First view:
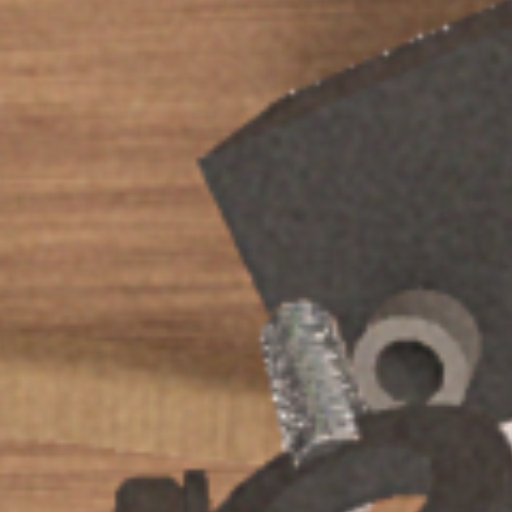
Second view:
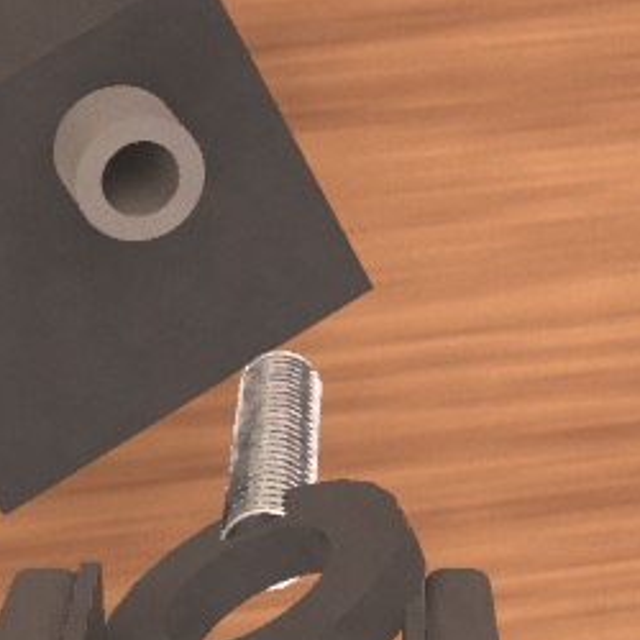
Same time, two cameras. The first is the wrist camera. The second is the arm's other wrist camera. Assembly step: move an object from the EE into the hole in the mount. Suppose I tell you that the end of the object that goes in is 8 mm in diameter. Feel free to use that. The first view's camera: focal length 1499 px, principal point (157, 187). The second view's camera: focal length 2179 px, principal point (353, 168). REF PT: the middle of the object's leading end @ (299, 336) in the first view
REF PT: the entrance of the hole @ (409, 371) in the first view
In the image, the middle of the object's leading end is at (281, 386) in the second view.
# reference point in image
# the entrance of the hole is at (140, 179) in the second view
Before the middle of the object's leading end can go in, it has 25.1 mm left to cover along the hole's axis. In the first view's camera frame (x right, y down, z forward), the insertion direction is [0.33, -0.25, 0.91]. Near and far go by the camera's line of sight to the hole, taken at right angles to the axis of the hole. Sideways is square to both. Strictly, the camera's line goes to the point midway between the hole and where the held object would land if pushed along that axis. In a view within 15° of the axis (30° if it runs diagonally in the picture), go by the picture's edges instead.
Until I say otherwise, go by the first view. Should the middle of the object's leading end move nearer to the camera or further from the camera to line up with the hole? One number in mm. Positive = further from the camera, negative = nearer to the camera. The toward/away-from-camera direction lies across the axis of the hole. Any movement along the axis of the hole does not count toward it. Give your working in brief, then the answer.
The first view: tip at (299, 336), hole at (409, 371)
The second view: tip at (281, 386), hole at (140, 179)
Let g be the gap along the axis, d the offset away from the first view's camera, and s the offset to the right in the first view
s ≈ -11.9 mm
In the first view it looks 1.8 mm out along the axis: 0.41 g + 0.91 d + 0.07 s = 1.8
In the second view it looks 23.8 mm out along the axis: 0.42 g - 0.46 d - 0.78 s = 23.8
Solving: g = 25.3 mm, d = -8.5 mm
Answer: 8.5
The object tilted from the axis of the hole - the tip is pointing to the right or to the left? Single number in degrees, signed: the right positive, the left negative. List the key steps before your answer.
Tip at (299, 336)
30 mm back along its center line: (338, 472)
If it were straight, that would be at (209, 460)
The difference has a component of 116.9 px to the right
At about 12.37 px/mm, that's 116.9 / 12.37 = 9.5 mm
Its tail end leans asin(9.5 / 30) = 18° that way, so its tip points to the left
Answer: -18
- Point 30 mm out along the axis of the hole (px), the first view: (353, 482)
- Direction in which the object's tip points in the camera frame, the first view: [-0.01, -0.28, 0.96]
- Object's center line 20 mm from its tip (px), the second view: (272, 487)
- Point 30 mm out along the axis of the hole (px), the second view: (224, 292)
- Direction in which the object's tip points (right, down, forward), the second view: [0.01, -0.34, 0.94]
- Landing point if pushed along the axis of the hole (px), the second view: (207, 285)
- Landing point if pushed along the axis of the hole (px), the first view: (353, 261)
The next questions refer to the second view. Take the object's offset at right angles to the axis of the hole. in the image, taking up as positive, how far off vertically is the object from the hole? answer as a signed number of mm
-12.9 mm
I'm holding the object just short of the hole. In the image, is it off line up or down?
down
